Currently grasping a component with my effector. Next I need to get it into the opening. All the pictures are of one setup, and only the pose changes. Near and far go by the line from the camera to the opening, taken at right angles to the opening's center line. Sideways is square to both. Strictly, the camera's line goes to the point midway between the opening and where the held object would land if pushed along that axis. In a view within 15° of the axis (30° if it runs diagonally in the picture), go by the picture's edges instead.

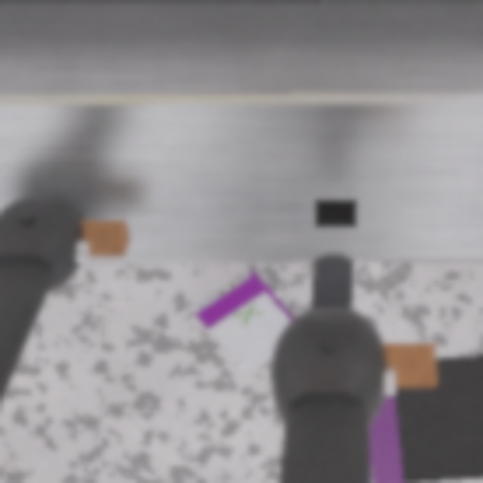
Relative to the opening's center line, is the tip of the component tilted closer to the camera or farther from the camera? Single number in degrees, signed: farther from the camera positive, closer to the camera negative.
0.0
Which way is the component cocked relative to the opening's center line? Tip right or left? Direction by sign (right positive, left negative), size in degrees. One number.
0.0
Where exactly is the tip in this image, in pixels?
(334, 260)
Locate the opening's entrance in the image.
(336, 213)
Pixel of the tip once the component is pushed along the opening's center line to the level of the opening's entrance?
(336, 213)

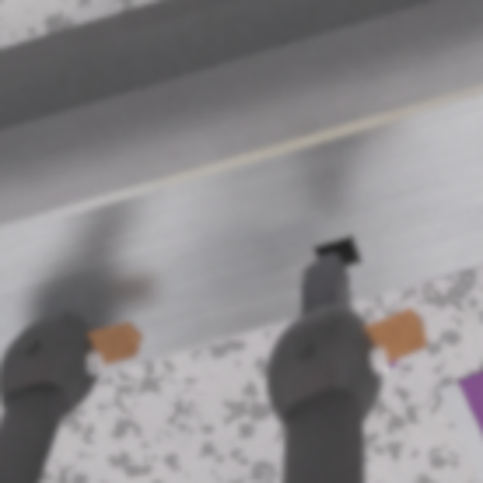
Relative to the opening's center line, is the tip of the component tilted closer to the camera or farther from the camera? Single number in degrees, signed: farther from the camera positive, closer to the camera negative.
0.3
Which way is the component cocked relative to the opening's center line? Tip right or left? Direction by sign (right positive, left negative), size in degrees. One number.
-0.8
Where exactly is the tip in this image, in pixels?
(326, 261)
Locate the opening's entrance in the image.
(337, 254)
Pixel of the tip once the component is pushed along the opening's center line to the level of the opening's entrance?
(328, 233)

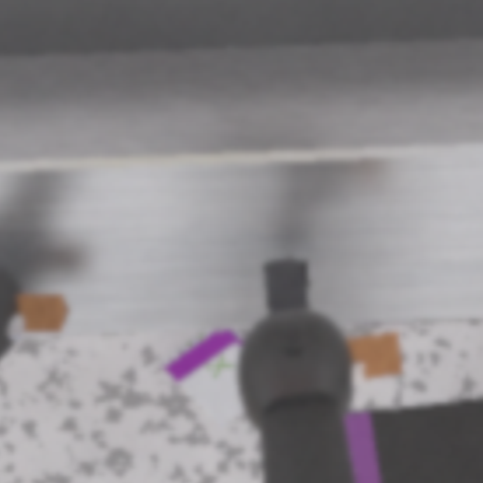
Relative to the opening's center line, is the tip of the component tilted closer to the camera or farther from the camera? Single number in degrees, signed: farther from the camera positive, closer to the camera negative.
1.3
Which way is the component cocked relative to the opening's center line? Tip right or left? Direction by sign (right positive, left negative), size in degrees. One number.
-7.6
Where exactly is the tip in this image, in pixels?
(282, 264)
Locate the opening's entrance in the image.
(286, 275)
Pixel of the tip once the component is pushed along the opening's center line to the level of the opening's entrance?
(283, 254)

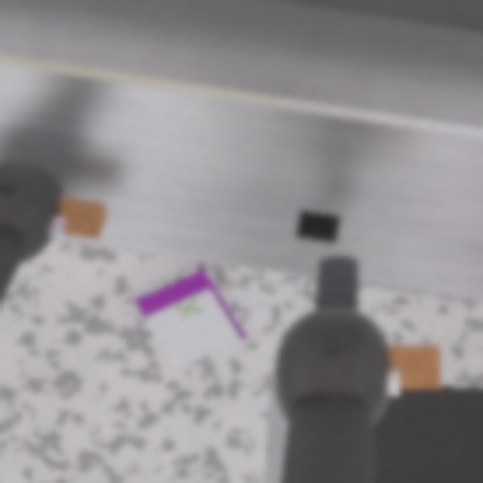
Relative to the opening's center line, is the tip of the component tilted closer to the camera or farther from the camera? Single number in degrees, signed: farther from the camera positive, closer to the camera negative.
0.1
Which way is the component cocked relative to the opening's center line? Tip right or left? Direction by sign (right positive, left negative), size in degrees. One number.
0.8
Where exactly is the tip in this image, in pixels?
(339, 261)
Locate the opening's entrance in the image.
(318, 227)
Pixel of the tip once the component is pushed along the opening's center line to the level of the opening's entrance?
(340, 230)

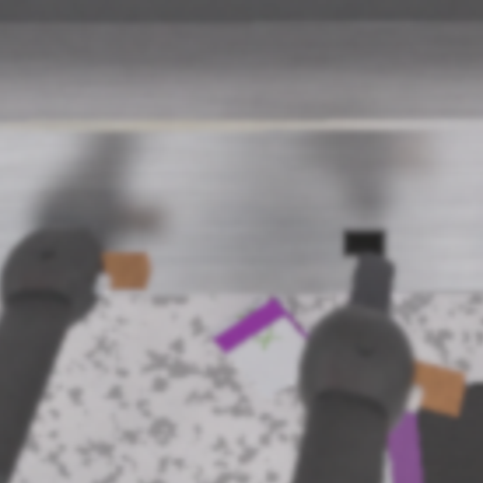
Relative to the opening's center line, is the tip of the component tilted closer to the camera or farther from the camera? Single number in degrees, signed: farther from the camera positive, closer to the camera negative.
-0.1
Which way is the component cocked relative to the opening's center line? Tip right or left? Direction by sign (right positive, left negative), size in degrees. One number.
6.1
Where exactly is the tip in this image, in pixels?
(375, 260)
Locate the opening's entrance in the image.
(365, 243)
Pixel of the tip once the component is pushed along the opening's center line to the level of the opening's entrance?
(375, 237)

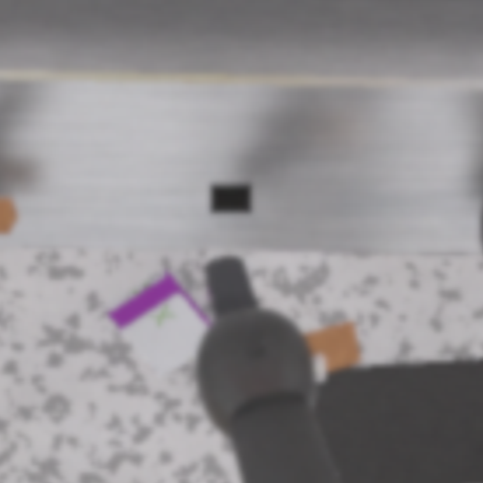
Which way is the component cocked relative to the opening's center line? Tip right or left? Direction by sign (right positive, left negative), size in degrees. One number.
-17.0
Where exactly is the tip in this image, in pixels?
(220, 262)
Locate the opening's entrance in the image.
(231, 198)
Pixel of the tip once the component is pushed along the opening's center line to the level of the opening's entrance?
(230, 217)

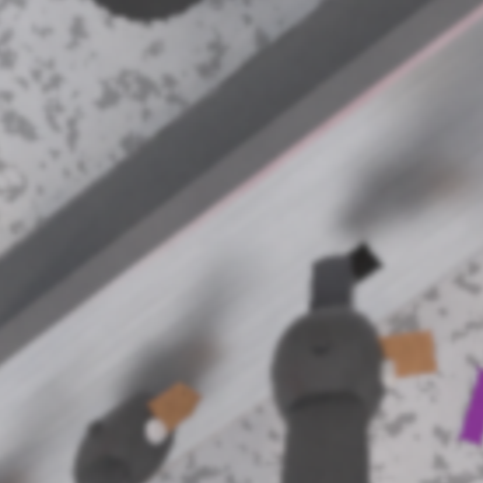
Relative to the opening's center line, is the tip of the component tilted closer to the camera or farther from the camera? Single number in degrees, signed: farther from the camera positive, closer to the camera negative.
-2.3
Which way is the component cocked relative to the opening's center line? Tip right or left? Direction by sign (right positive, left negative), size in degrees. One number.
-11.5
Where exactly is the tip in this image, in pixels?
(334, 260)
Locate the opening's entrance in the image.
(358, 264)
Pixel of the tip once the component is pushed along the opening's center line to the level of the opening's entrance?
(340, 245)

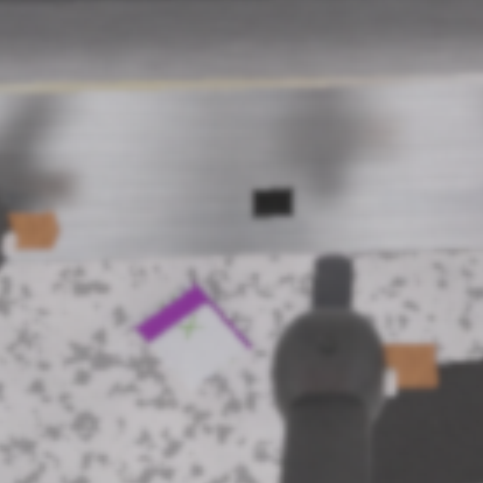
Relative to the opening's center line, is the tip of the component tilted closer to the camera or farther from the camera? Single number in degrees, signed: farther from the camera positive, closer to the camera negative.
-2.5
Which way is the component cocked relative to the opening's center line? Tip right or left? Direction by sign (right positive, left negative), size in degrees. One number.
2.1
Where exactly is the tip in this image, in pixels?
(334, 260)
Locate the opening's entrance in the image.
(273, 202)
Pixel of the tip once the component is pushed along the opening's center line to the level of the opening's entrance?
(333, 226)
